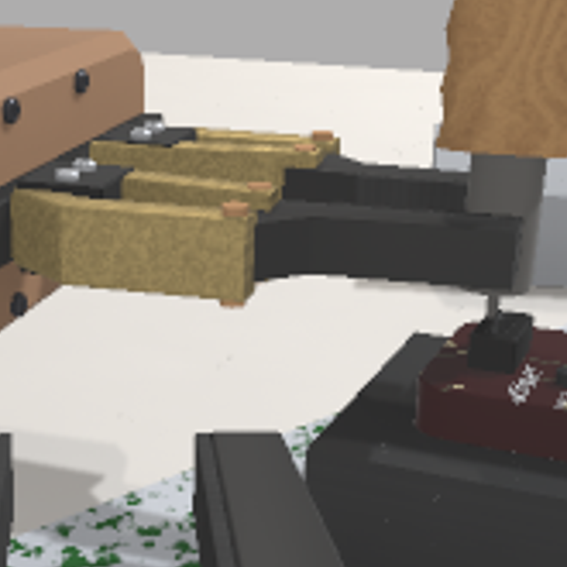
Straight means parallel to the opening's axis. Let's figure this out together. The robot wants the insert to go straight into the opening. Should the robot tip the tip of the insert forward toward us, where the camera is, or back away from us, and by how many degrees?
Back away from us, 4 degrees.
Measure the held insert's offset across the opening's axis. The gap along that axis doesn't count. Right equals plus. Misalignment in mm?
-2.1 mm
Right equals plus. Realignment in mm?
2.1 mm
